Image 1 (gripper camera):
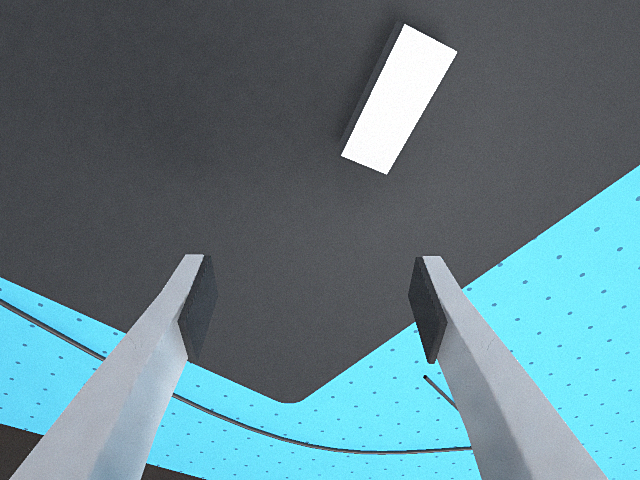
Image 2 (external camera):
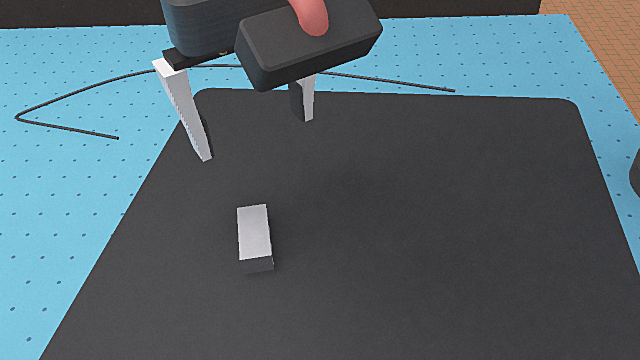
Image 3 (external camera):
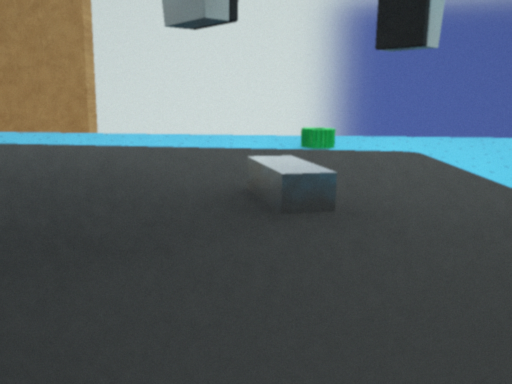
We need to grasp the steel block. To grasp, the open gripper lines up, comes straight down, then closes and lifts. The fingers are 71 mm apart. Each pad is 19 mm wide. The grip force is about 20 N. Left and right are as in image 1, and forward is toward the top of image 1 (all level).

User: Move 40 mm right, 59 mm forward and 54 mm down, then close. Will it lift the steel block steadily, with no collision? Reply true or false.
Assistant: true

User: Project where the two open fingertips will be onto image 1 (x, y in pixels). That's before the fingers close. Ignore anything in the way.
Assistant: (324, 70) and (505, 72)

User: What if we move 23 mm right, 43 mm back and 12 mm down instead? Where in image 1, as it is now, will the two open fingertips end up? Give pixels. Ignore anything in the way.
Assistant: (287, 331) and (442, 331)

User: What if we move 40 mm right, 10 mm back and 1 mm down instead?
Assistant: (327, 292) and (512, 293)

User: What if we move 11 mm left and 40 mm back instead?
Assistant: (204, 347) and (371, 348)

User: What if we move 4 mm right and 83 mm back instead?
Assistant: (251, 405) and (395, 405)

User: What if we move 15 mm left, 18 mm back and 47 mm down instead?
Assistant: (211, 240) and (355, 241)

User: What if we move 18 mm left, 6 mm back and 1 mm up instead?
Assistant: (167, 288) and (360, 289)

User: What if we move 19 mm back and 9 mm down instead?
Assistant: (226, 296) and (398, 296)

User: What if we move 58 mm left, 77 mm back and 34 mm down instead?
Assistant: (146, 342) and (274, 343)
